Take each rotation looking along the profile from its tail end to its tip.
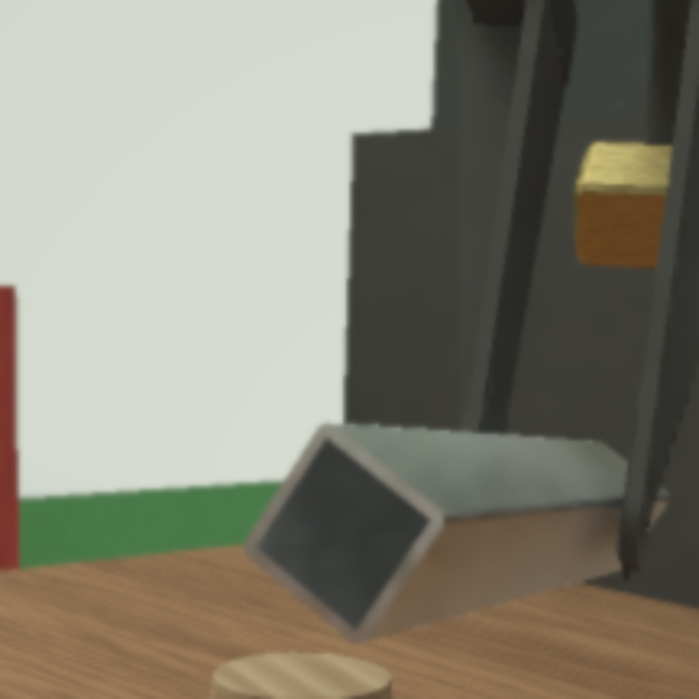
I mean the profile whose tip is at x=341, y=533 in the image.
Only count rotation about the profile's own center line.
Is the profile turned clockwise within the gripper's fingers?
No

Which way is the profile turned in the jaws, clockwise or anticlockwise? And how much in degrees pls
Anticlockwise, 31 degrees
